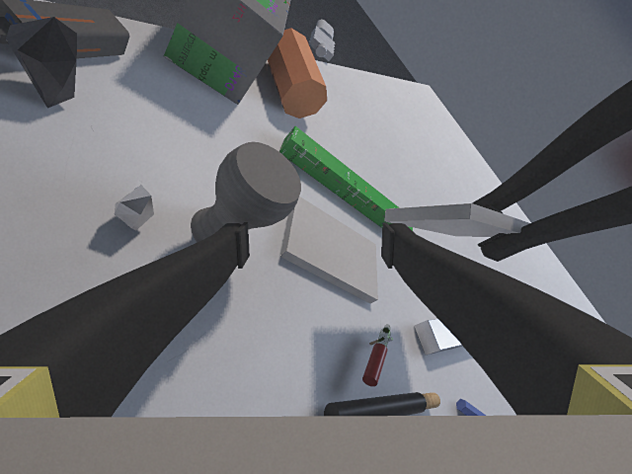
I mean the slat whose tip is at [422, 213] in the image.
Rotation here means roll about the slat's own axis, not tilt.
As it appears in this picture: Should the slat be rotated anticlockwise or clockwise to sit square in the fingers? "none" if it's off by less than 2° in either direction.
anticlockwise
